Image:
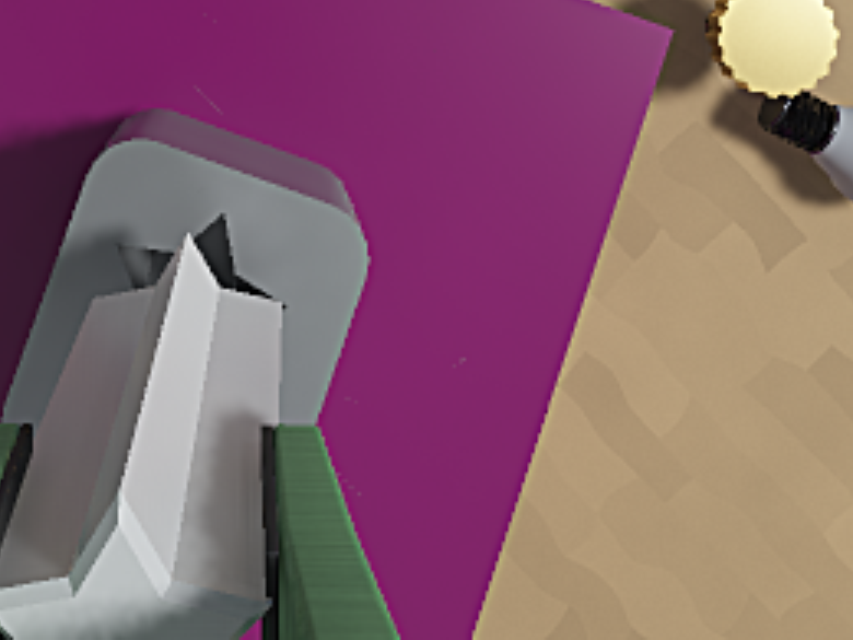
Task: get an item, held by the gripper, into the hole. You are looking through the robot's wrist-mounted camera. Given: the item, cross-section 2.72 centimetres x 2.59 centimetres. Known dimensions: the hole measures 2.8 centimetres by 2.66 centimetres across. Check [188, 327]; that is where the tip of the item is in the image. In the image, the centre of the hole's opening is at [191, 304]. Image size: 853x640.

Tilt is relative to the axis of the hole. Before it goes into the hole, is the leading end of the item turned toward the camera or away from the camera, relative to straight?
toward

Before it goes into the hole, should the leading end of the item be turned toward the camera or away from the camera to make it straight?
away

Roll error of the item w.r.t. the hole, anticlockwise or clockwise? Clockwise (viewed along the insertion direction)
anticlockwise
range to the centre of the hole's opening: 20.6 cm
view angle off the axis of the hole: 16°
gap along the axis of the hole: 11 mm
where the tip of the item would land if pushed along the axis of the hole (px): [191, 305]
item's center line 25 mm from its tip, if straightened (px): [178, 388]
